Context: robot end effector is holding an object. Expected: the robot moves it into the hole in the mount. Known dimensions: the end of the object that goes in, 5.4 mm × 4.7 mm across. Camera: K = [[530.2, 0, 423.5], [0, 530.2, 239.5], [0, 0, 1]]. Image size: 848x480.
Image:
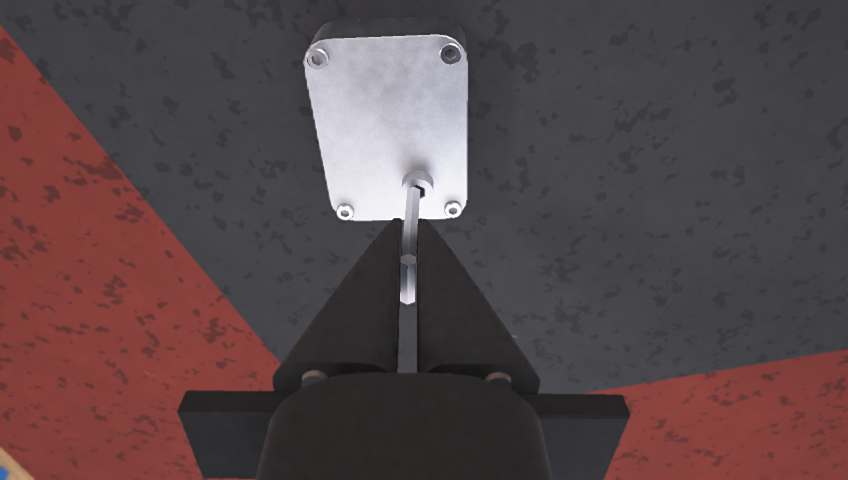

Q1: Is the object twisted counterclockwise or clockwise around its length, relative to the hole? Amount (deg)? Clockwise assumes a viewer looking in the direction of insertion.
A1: 4 degrees clockwise
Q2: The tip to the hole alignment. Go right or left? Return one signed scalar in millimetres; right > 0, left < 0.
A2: 1
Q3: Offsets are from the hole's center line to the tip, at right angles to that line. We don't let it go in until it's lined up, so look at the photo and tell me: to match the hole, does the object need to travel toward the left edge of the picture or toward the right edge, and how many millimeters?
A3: Toward the right edge, 1 mm
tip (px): (413, 192)
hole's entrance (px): (417, 192)
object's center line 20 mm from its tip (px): (411, 226)
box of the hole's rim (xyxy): [409, 186, 424, 199]
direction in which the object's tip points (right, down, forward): [0.03, -0.64, 0.77]
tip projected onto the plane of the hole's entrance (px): (413, 189)
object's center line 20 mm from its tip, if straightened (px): (411, 226)
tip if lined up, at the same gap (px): (417, 195)
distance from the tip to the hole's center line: 2 mm
